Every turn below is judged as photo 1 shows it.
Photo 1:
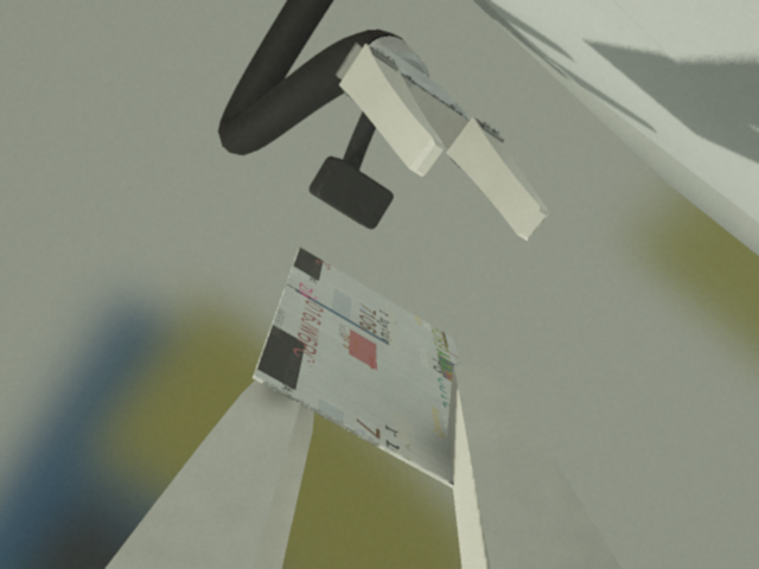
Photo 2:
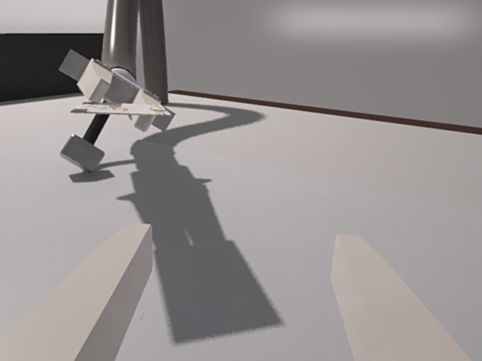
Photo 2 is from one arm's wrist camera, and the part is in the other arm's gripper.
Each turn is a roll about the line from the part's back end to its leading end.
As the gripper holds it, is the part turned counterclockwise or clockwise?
clockwise
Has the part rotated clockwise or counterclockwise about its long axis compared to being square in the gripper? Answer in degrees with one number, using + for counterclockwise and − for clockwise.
-29.7
